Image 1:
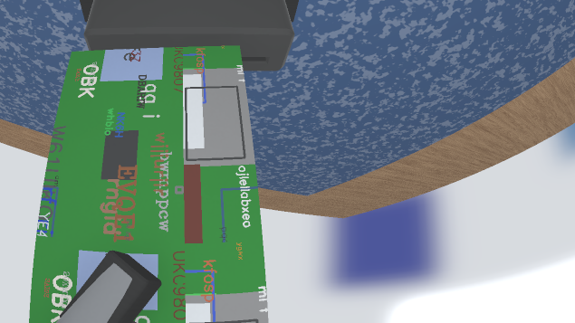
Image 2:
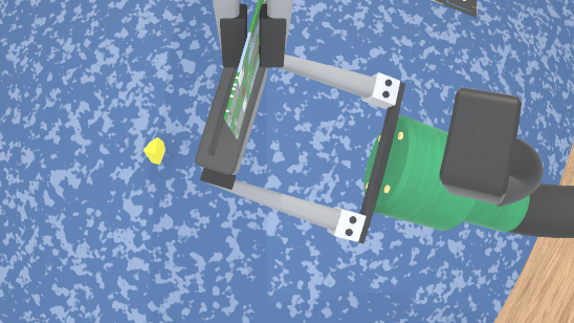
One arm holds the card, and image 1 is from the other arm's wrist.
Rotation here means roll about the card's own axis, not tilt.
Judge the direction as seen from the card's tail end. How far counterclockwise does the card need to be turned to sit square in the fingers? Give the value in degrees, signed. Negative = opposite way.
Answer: 15.1
